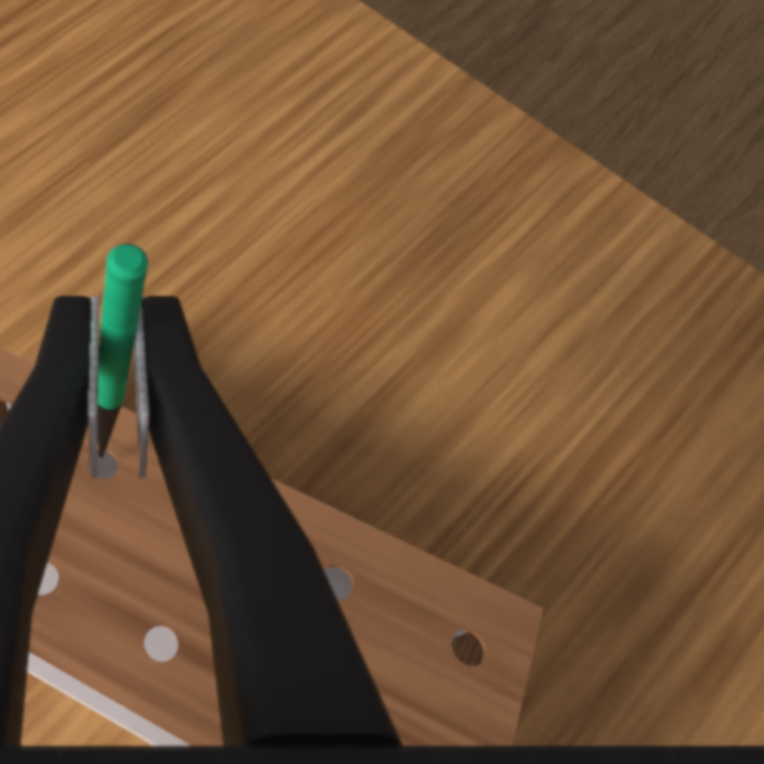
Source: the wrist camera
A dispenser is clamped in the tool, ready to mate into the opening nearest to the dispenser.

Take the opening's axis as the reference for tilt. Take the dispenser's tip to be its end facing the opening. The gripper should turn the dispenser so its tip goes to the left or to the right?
So the tip goes to the right.

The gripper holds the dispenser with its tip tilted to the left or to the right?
The tip is tilted to the left.

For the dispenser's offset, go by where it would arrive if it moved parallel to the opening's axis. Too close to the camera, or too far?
Too far.

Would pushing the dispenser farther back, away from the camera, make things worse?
Yes

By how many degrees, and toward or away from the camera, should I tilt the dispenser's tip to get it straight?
2 degrees, toward the camera.

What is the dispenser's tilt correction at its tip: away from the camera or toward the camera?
The tip needs 2° toward the camera.

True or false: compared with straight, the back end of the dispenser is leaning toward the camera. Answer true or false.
true
